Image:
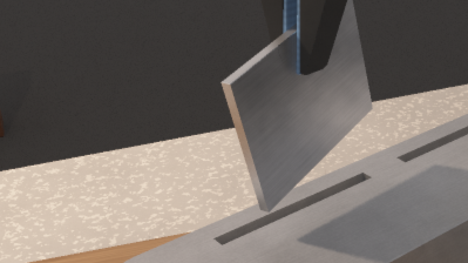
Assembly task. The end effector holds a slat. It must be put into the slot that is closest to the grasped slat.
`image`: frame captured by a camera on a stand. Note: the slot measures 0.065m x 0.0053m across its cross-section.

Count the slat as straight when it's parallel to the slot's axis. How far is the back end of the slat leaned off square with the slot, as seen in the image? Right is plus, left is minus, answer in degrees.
-8.4°
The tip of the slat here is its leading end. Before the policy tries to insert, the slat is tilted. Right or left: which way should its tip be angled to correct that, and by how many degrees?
Left, 8.4 degrees
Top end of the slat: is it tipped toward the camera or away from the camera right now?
toward
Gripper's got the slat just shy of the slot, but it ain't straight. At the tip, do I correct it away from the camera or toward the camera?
Toward
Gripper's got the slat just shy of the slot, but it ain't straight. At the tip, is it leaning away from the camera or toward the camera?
Away
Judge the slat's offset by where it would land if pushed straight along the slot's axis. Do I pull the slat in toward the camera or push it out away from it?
Pull it in toward the camera, 5.6 mm.
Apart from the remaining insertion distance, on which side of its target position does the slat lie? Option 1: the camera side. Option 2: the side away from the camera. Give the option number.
2
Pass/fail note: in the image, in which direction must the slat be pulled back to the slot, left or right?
Left
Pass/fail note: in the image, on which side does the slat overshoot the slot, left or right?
Right
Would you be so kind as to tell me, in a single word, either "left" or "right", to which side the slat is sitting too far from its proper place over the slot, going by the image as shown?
right
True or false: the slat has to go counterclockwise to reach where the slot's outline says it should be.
False.
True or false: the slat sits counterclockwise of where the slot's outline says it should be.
True.
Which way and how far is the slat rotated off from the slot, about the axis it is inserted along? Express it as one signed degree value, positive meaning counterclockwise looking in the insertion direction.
+15.4°
